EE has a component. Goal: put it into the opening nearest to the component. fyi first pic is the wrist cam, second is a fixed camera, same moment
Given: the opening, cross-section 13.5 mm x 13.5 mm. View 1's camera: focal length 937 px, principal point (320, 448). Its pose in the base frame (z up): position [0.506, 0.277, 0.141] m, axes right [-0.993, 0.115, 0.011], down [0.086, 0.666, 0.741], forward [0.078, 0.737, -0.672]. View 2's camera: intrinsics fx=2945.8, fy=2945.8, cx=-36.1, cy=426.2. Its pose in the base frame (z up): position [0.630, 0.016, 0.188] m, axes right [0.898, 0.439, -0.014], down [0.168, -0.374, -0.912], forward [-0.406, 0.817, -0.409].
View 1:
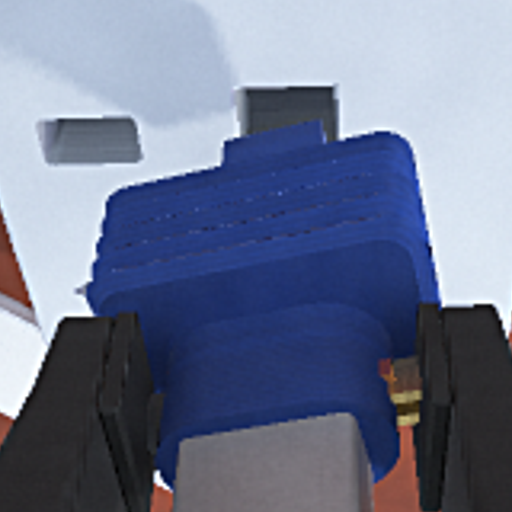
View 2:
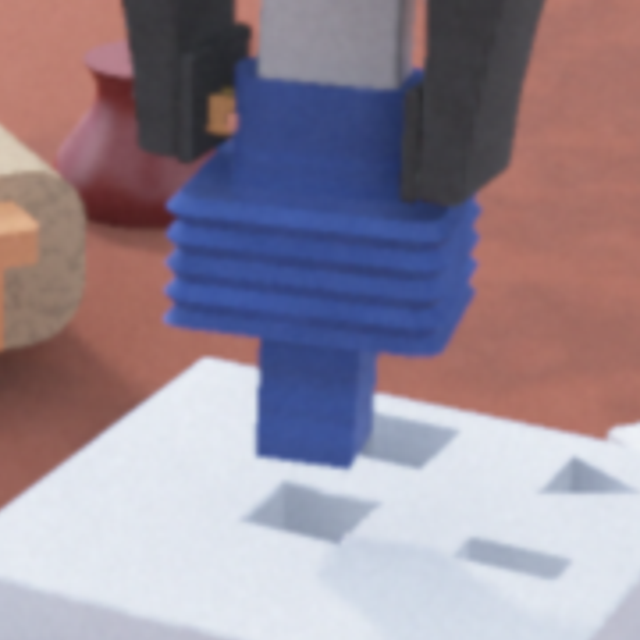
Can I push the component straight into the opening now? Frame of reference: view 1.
Not yet. Tilt the component's rear end 2.0 deg nearer to the camera, pivoting on its tip. Twist it 11.9 deg clockwise, as seen from its rear end. Then slide it straight in.
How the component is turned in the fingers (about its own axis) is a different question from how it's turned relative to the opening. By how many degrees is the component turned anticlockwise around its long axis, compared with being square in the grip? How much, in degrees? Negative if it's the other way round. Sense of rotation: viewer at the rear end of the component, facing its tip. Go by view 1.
+11.9
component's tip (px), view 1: (284, 169)
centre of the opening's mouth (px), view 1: (287, 135)
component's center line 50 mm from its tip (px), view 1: (276, 462)
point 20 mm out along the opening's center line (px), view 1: (285, 218)
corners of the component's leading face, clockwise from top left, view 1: (227, 139), (318, 119), (339, 198), (254, 216)
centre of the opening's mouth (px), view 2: (310, 511)
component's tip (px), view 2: (313, 447)
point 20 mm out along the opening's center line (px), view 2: (316, 369)
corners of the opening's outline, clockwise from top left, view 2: (240, 520), (285, 481), (379, 502), (336, 543)
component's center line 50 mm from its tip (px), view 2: (335, 68)
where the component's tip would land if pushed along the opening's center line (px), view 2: (311, 512)
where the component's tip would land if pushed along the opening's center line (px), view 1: (285, 133)
